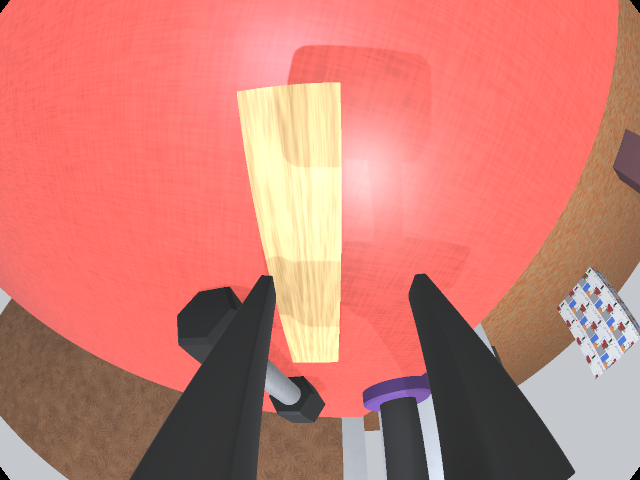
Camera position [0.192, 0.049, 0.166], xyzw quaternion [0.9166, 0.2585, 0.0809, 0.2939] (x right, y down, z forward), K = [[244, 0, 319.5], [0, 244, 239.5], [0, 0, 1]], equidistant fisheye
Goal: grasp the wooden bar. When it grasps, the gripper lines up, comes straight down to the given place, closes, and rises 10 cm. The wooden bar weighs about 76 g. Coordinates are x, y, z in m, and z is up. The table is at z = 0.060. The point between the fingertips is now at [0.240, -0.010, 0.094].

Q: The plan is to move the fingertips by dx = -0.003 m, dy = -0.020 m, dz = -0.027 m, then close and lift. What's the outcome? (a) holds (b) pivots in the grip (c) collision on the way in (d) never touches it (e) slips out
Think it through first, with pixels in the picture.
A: Open fingertips: [261, 269] and [368, 269]
Their height above the table: 0.007 m
Way in: clear.
The fingers overlap it by 0.014 m from their tips.
Width at the pads: 0.034 m
Once gripped, the pads press on it head-on.
Weight: about 76 g
Center of mass: [306, 270], 0.004 m horizontally from the middle of where it's gripped
The pads can hold that.
Answer: a

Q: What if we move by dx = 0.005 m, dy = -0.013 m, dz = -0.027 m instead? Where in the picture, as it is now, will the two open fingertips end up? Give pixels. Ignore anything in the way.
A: [279, 269] and [388, 268]

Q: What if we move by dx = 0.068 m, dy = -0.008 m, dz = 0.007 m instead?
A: [383, 347] and [474, 335]

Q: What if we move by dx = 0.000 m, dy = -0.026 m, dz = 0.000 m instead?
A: [254, 315] and [375, 316]
